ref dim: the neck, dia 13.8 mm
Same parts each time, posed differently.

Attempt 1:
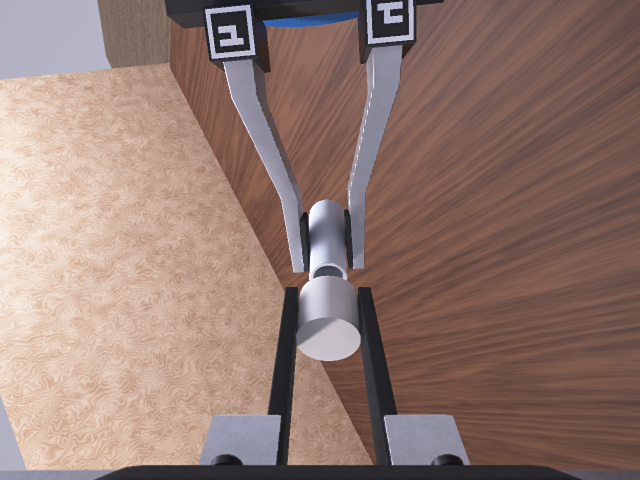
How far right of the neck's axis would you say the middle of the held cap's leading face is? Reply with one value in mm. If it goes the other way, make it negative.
-0.1
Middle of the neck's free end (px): (328, 278)

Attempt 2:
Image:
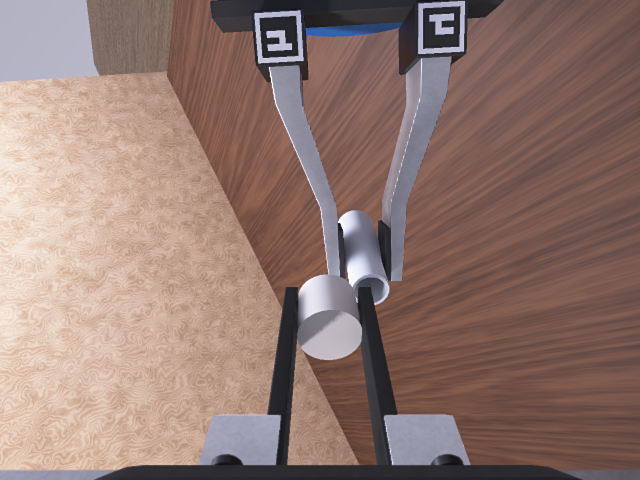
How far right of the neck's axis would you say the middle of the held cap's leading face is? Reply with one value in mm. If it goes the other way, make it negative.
-15.4
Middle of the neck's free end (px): (370, 290)

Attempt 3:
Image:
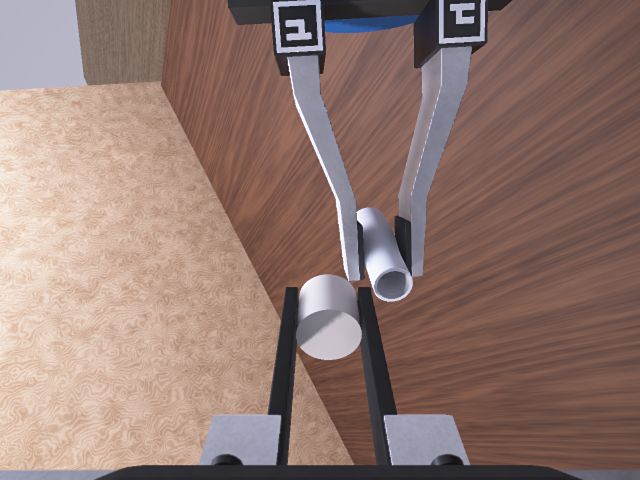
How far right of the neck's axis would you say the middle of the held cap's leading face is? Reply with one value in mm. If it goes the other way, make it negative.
-22.7
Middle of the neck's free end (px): (393, 285)

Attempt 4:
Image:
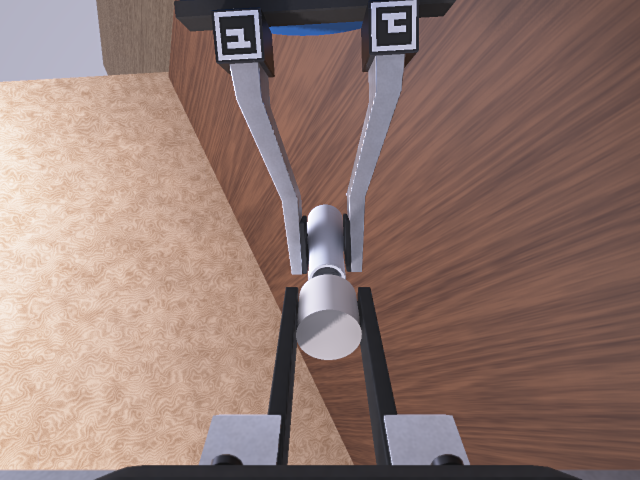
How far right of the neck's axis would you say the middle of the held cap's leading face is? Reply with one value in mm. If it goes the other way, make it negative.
0.0
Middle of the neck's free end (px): (327, 280)

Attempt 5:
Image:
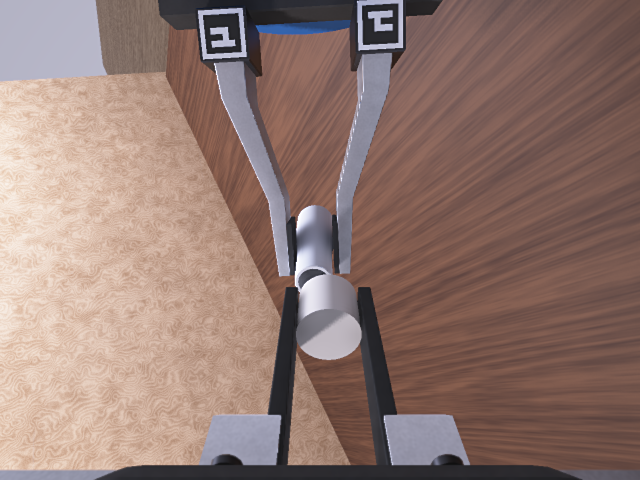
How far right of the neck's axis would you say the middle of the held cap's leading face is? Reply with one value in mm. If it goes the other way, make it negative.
4.9
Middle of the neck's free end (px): (313, 282)

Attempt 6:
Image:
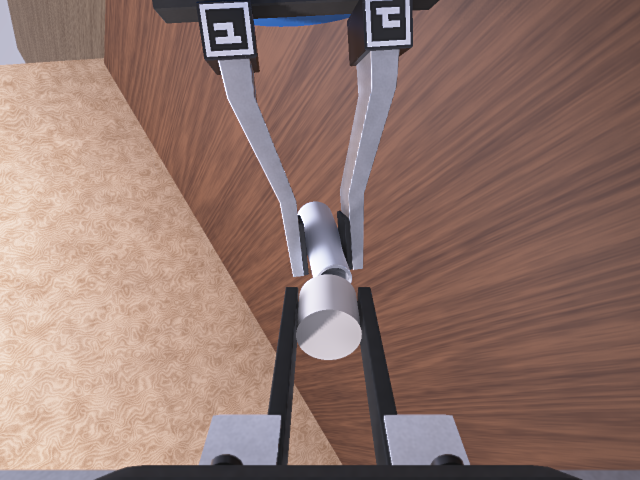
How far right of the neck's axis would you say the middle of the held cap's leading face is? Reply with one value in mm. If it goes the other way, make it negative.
-3.6
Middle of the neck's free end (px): (333, 280)

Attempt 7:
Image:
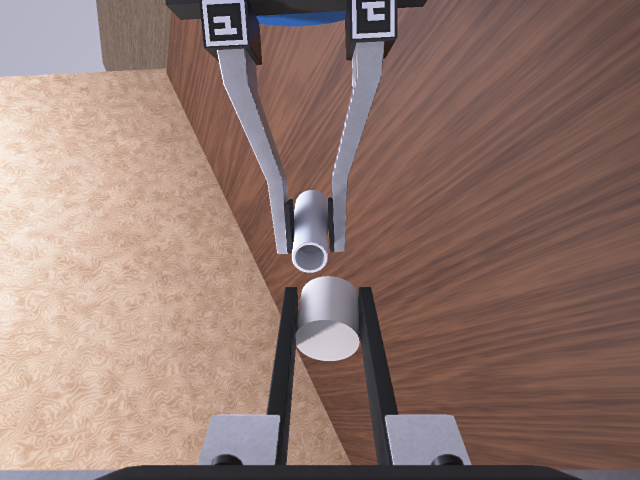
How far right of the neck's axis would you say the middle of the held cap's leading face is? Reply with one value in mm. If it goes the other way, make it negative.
7.2
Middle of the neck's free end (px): (309, 257)

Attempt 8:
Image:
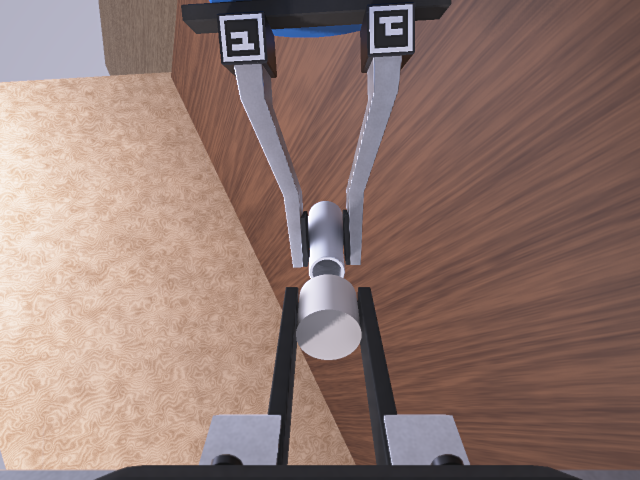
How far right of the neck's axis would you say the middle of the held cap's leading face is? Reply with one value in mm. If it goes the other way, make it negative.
0.1
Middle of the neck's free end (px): (327, 272)
